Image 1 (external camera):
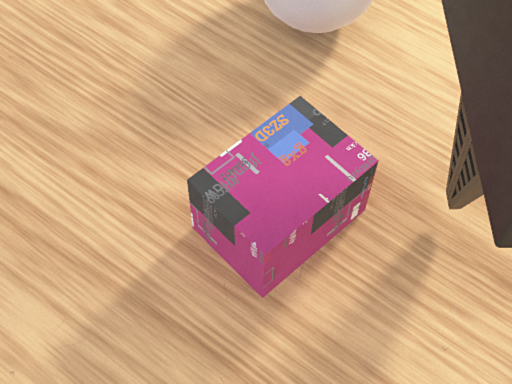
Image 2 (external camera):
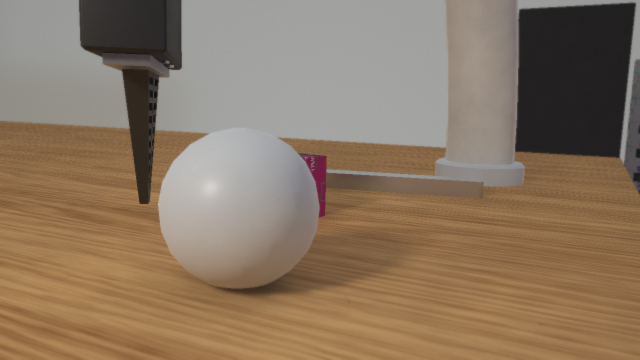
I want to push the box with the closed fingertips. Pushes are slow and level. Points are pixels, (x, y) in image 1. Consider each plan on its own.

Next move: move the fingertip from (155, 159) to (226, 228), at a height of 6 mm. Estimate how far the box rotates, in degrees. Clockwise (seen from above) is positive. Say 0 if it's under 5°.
-30

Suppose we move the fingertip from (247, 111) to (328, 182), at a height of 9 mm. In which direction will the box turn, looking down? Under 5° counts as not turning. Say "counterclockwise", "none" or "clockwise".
clockwise

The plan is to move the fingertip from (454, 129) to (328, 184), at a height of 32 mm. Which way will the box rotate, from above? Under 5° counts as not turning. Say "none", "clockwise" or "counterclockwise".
clockwise

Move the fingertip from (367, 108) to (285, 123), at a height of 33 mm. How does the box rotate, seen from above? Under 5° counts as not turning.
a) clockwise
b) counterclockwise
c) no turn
b

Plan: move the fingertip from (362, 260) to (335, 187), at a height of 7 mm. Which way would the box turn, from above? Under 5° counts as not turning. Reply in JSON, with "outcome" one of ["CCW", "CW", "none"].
{"outcome": "CCW"}

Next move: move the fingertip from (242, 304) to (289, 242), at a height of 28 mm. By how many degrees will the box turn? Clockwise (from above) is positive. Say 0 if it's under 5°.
-15

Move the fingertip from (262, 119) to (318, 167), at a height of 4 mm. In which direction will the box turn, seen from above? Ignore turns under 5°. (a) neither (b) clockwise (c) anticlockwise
b

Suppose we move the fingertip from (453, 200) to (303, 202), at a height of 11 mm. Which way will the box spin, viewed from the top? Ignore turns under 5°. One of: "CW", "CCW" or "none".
CCW
